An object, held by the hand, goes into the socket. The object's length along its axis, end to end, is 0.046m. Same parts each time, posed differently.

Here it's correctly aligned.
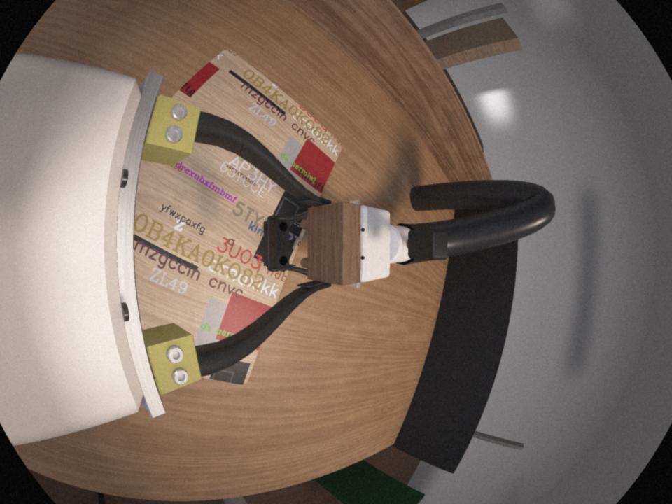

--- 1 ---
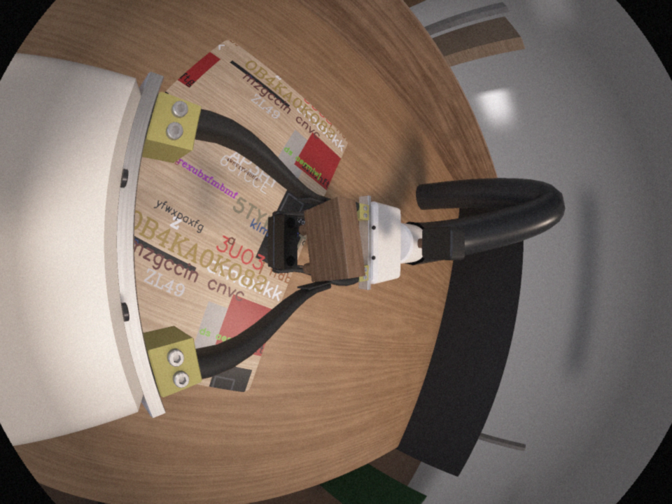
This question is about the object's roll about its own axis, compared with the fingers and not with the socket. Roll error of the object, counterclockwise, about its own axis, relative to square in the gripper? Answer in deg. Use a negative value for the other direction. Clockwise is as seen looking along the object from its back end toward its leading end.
0
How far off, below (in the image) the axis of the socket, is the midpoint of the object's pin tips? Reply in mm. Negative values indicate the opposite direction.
+5.4
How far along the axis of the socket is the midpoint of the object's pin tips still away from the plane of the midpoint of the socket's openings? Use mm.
7.6 mm

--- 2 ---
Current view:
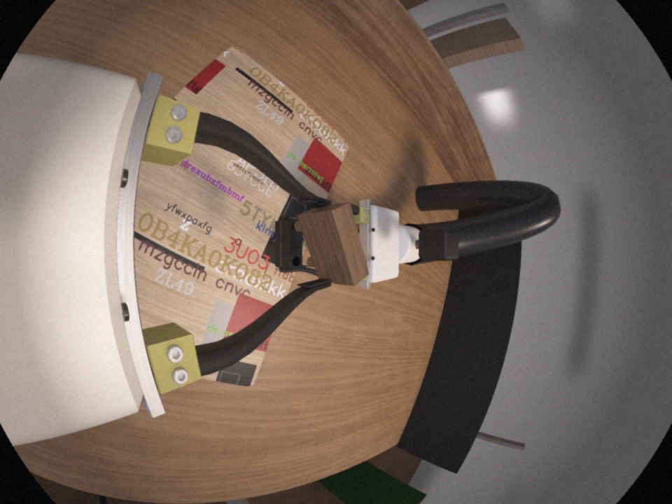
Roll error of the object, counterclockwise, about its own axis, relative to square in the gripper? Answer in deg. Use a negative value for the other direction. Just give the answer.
+24
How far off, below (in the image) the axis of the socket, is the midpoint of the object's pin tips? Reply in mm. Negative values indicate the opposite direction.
+0.4
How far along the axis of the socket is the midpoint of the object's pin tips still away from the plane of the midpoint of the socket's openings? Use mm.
18.1 mm

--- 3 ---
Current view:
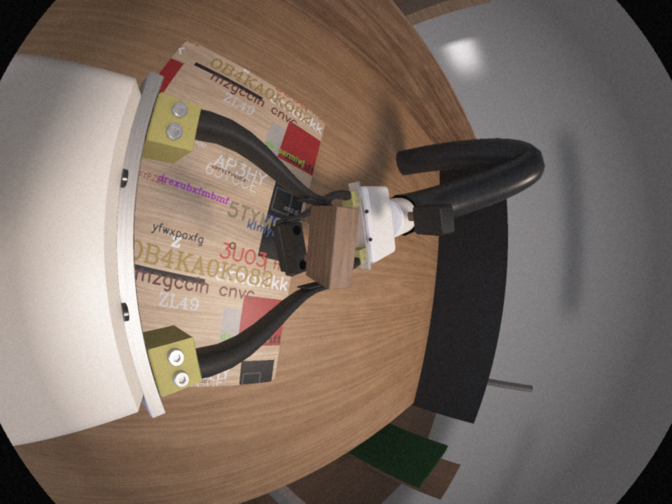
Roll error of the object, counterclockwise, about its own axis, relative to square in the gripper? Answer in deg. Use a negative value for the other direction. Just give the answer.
-1
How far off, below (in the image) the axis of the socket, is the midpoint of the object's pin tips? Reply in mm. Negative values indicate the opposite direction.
-6.7
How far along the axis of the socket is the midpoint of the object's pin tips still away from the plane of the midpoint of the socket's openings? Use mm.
14.2 mm

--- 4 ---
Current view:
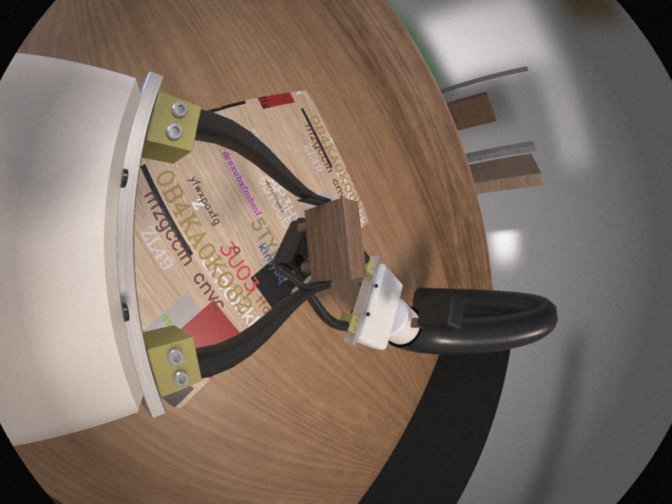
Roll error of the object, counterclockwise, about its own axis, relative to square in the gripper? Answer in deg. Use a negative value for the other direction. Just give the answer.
0
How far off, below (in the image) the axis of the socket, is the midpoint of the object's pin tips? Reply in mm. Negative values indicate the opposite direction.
+3.5
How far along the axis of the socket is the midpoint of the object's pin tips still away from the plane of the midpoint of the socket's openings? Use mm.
1.7 mm

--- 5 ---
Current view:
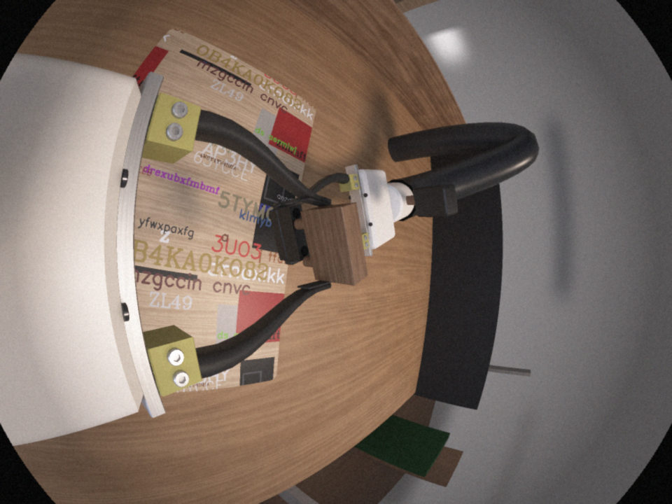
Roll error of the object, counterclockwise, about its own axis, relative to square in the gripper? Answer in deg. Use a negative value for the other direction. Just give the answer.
+17
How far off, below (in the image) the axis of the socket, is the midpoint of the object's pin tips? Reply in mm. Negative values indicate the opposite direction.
+7.8
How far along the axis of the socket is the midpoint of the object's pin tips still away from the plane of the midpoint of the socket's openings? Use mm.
0.8 mm
